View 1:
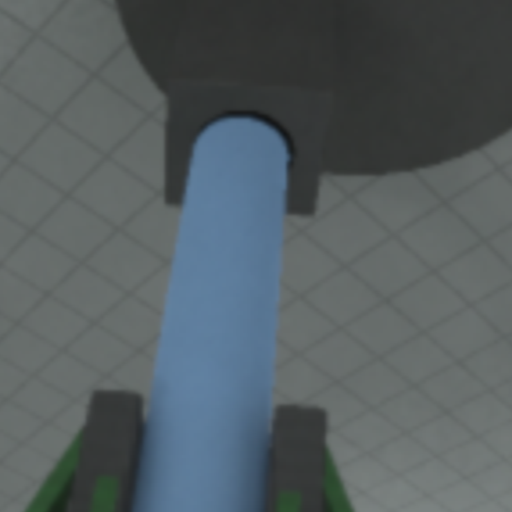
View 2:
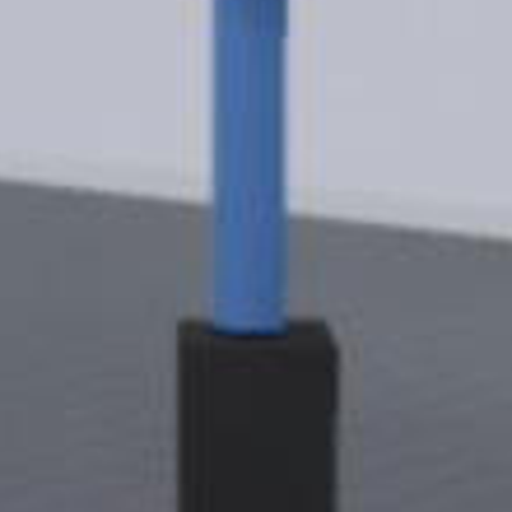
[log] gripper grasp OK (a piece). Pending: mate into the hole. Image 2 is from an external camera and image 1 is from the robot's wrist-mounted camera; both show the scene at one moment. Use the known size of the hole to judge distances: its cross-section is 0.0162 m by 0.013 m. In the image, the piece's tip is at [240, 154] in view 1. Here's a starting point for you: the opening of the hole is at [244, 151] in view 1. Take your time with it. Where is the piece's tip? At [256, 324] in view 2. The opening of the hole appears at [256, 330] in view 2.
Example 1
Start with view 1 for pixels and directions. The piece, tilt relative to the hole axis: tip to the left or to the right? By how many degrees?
left, 0.2°
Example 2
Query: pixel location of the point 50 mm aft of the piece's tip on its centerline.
[212, 391]
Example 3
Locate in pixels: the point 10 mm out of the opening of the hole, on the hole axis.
[239, 188]
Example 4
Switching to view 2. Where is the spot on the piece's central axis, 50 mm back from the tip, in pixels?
[258, 18]
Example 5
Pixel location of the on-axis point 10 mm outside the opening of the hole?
[256, 271]
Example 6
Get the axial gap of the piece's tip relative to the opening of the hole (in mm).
1.1 mm
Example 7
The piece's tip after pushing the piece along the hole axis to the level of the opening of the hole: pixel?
[256, 331]
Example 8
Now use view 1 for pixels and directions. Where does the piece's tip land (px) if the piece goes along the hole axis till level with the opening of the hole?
[241, 151]
